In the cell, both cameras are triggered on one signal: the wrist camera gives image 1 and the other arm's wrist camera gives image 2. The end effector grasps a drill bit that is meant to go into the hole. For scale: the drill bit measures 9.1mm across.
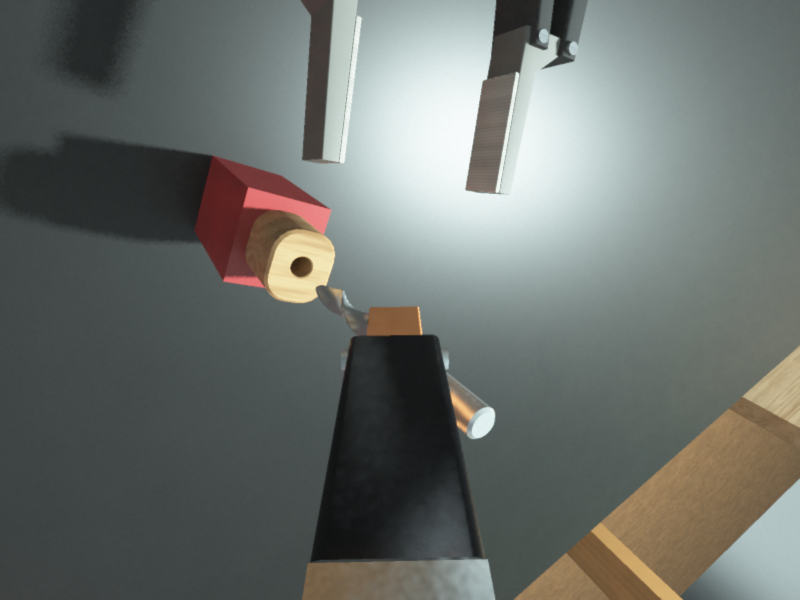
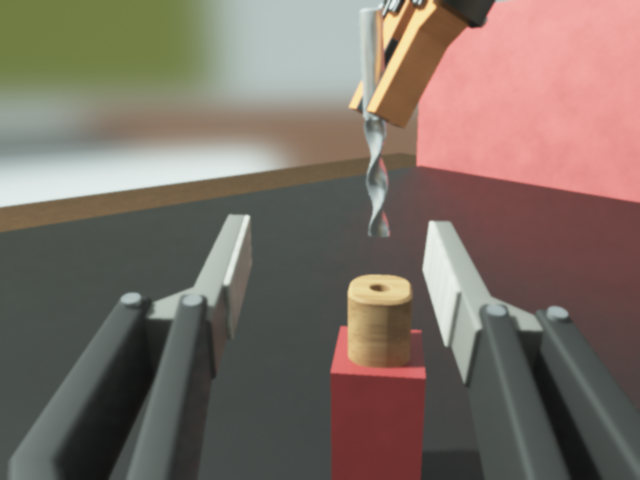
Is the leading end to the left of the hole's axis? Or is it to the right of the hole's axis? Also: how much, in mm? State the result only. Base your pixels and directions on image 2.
1 mm left
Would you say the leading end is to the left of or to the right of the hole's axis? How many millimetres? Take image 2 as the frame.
1 mm left
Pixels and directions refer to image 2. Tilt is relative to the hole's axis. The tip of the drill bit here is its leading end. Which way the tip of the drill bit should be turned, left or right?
It should be turned to the left.
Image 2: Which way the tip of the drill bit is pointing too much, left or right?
It points too much to the right.
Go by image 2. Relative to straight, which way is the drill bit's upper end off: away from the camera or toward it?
Its upper end is off toward the camera.
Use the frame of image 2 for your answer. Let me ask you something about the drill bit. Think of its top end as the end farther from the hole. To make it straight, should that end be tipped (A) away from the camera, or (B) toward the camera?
A
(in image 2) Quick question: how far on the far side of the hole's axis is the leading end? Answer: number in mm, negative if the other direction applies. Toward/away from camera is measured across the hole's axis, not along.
0
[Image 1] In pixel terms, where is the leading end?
x=325, y=290
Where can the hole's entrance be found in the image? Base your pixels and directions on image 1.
x=301, y=267
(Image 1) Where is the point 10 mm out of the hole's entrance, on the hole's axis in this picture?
x=309, y=276
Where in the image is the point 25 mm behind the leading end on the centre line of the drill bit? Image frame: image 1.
x=355, y=316
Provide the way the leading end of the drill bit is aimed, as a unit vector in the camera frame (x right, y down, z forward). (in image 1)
[-0.54, -0.37, 0.76]
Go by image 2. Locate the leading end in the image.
x=379, y=235
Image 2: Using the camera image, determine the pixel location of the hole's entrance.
x=380, y=287
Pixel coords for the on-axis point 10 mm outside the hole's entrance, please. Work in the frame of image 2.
x=381, y=266
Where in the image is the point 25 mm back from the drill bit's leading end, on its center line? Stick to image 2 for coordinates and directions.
x=377, y=179
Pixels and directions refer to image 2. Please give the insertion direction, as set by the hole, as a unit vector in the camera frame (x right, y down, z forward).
[0.01, 0.95, 0.30]
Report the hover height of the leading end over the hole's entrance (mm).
24
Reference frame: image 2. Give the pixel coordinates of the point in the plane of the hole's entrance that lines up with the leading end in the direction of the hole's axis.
x=378, y=287
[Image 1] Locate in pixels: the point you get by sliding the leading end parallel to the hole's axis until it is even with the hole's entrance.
x=303, y=268
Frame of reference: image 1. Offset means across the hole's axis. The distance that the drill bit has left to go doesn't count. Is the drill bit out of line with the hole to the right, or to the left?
right
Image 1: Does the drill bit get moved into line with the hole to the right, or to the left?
left
